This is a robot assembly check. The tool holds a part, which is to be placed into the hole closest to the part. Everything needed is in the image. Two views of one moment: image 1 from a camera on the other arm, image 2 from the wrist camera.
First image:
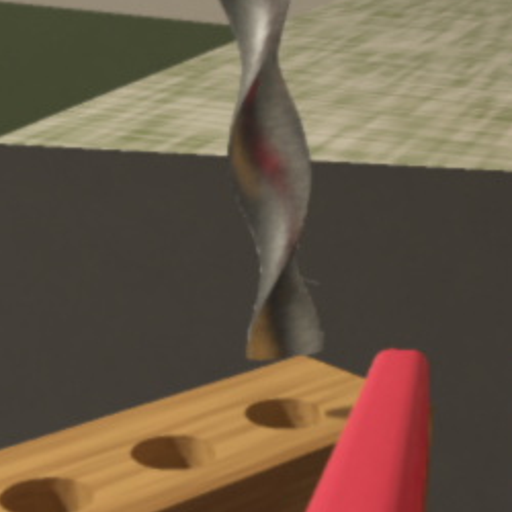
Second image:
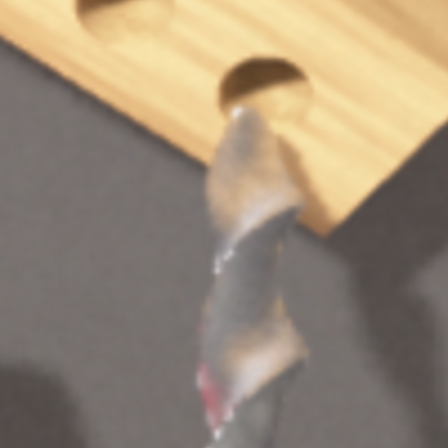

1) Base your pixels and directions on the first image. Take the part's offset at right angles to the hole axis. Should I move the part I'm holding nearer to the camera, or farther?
I should move it farther.

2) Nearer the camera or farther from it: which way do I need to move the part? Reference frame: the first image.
Farther from it.

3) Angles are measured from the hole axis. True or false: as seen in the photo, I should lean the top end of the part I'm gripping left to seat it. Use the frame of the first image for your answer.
False
